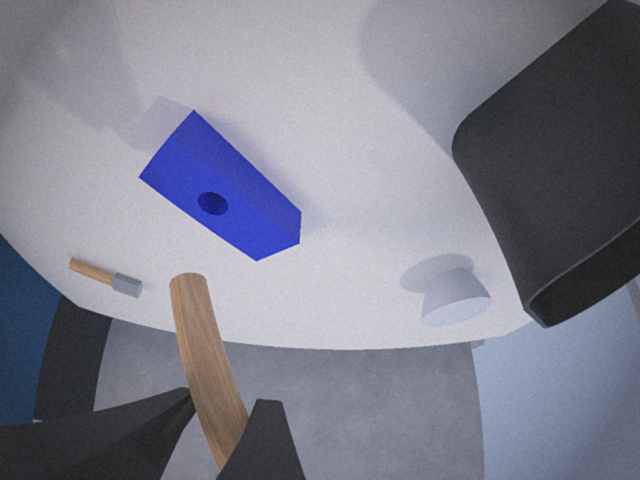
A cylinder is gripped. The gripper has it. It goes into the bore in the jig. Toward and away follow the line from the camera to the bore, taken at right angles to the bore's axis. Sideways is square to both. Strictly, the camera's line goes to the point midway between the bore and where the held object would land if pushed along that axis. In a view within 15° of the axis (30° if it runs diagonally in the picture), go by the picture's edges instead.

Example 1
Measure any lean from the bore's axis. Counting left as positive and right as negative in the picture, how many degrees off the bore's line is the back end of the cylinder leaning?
-21°
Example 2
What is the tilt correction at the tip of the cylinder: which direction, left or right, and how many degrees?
Right, 21°
